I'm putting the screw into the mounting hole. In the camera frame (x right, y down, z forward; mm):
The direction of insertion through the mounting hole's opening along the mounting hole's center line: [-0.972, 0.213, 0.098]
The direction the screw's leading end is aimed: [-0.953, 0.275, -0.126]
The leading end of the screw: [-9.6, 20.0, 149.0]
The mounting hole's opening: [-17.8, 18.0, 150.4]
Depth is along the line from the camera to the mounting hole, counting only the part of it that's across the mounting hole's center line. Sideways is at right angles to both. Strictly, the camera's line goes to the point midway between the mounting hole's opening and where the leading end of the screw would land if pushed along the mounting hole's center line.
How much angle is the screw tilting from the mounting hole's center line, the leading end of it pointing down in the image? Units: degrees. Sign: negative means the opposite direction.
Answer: 5
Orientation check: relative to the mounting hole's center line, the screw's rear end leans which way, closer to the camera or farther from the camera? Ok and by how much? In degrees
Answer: farther, 12°
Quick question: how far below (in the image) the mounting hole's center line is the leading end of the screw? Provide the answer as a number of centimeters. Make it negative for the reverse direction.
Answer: 0.4
